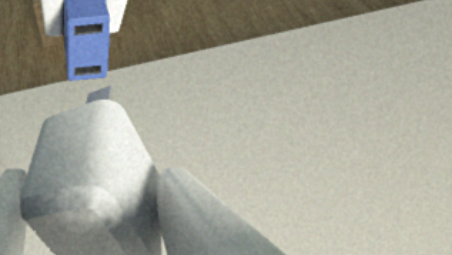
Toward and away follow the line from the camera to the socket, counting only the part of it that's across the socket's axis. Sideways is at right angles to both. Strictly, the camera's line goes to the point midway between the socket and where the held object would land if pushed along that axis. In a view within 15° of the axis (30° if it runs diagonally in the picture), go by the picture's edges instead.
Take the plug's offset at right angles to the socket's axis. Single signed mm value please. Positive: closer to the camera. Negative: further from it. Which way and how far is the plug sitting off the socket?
-9.3

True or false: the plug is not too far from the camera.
False

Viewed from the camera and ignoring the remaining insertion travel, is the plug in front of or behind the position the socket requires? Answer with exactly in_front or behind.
behind

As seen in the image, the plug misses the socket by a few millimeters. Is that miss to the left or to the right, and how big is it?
To the right, 2.7 mm

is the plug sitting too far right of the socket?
yes

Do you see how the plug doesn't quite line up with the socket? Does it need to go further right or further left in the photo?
It needs to go further left.

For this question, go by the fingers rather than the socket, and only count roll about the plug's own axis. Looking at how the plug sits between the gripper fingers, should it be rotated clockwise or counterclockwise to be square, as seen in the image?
Clockwise

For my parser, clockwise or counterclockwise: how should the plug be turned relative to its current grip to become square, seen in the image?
clockwise

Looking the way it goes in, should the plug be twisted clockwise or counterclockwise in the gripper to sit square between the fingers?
It should be twisted clockwise in the gripper.

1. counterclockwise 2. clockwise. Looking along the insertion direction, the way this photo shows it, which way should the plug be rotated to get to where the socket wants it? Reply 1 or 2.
2

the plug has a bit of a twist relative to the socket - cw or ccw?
ccw

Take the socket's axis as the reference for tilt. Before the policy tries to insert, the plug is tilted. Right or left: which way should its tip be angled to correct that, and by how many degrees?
Left, 13 degrees
